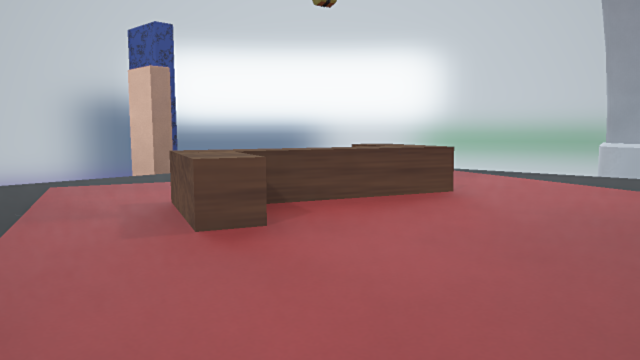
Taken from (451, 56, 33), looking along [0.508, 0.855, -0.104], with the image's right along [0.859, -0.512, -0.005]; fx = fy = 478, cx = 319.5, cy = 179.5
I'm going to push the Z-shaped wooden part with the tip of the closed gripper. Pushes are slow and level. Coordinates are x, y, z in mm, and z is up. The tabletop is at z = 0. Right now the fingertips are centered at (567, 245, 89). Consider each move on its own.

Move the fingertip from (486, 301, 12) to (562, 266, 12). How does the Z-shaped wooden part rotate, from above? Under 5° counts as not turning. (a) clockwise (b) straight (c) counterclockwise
c

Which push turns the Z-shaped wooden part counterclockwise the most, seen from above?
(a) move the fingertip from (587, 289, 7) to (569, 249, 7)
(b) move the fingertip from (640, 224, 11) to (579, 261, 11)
(b)

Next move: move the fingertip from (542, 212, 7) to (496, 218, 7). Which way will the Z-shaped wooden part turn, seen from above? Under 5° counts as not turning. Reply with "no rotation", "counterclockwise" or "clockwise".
clockwise

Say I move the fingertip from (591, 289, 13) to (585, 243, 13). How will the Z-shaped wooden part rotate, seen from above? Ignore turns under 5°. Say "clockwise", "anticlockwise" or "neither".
clockwise

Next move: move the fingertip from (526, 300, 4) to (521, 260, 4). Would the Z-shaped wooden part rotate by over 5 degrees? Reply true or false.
true

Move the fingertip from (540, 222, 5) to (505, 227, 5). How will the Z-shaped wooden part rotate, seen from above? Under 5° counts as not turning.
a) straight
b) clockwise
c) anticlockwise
b

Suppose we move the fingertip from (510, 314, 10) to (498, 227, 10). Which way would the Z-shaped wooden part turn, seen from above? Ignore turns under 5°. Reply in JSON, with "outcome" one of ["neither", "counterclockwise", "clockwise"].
{"outcome": "counterclockwise"}

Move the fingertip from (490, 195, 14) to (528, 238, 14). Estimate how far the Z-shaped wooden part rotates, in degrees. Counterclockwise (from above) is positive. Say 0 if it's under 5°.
-15

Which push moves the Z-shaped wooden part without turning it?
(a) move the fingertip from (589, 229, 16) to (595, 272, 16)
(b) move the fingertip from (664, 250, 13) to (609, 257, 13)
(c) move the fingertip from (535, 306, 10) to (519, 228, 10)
(b)
